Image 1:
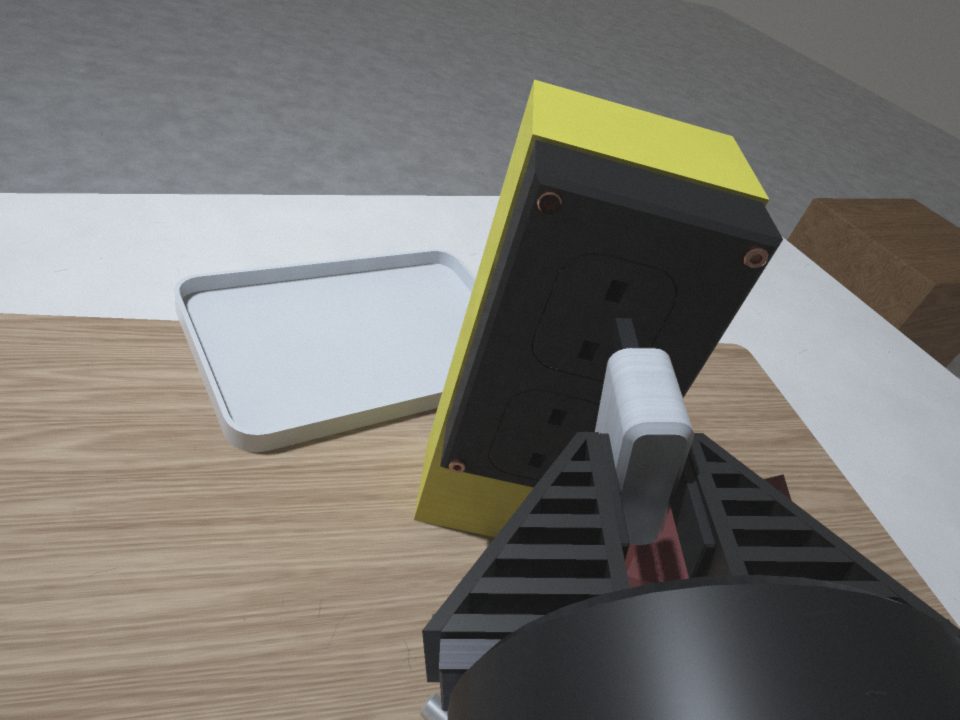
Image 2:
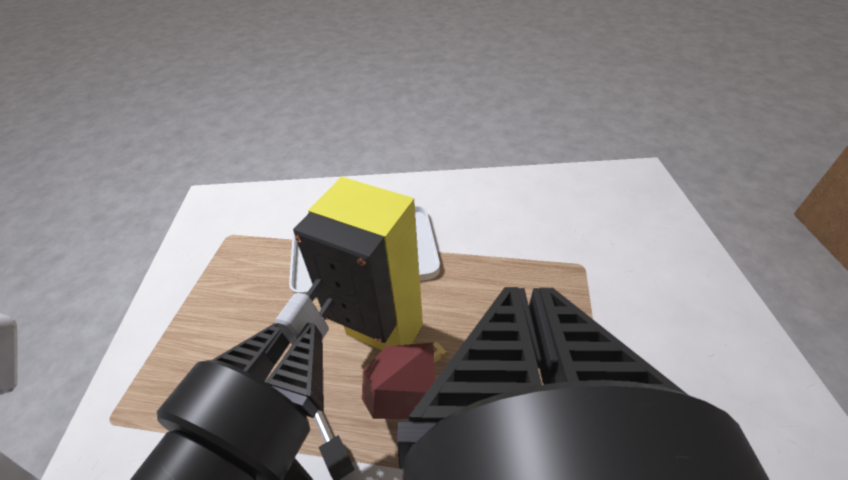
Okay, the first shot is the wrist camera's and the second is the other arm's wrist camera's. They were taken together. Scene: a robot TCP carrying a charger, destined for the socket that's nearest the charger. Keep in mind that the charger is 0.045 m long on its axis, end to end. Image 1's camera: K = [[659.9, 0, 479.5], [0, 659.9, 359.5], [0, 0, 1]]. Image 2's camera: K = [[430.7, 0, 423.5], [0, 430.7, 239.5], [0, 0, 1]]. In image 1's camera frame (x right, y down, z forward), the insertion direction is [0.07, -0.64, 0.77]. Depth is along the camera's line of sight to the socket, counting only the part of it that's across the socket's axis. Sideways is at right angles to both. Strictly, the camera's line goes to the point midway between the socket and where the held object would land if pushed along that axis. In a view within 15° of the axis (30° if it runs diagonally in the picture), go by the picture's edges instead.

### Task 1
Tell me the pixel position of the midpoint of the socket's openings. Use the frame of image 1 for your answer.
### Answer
(601, 322)
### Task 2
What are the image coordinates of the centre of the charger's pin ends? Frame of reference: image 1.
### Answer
(615, 358)
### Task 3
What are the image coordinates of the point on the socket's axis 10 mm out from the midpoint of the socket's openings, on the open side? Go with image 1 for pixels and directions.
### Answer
(604, 344)
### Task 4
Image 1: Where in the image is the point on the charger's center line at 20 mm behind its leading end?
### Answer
(627, 412)
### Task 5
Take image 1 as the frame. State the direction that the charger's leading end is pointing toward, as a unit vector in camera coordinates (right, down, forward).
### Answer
[0.00, -0.66, 0.75]
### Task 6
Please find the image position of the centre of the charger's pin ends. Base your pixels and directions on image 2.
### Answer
(326, 291)
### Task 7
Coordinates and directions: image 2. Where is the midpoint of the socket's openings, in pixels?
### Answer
(335, 275)
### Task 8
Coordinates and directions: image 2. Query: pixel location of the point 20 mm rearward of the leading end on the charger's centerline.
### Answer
(312, 312)
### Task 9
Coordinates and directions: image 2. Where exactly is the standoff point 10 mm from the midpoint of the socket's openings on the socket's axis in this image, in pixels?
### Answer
(327, 285)
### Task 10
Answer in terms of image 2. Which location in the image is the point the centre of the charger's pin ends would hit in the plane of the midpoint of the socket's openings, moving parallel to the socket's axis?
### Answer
(338, 276)
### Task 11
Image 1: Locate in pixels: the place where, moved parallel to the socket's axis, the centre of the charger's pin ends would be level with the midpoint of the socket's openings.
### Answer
(610, 324)
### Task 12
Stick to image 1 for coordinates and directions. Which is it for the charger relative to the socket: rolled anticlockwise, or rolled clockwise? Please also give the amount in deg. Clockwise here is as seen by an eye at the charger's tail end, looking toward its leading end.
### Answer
13° anticlockwise
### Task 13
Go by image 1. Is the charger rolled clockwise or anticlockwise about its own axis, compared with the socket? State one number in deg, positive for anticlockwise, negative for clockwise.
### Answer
13
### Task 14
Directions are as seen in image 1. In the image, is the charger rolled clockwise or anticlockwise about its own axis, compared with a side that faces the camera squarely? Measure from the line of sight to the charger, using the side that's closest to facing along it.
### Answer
clockwise
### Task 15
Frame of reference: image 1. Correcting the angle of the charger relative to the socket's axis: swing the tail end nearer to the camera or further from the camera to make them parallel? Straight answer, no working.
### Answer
nearer
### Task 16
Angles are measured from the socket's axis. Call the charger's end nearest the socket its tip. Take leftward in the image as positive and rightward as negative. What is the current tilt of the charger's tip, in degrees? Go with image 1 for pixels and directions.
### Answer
3°
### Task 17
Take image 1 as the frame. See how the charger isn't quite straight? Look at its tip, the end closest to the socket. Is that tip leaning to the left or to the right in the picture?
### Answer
Left
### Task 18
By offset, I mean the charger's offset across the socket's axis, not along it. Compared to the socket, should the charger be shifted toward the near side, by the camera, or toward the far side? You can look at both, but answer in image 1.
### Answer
Toward the near side, 1.1 mm.
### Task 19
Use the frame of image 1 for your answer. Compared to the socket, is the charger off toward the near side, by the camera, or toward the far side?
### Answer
Toward the far side, 1.1 mm.
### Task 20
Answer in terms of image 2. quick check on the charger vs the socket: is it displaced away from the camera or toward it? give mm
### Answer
toward the camera, 1.5 mm
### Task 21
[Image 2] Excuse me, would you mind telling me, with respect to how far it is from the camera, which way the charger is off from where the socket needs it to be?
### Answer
Too near the camera
